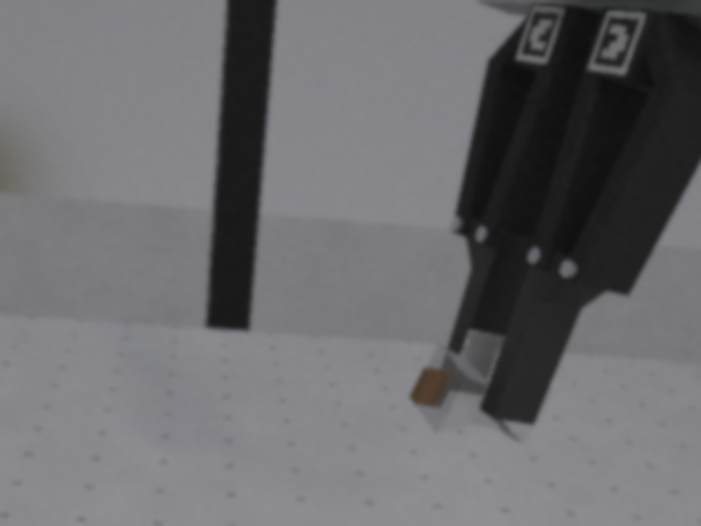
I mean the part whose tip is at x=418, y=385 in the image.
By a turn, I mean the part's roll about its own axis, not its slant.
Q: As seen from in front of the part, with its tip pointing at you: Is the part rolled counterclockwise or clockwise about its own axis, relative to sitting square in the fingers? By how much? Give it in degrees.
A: Clockwise, 14°
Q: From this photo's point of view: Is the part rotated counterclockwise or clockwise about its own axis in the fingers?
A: Clockwise
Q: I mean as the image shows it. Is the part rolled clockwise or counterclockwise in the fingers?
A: Clockwise
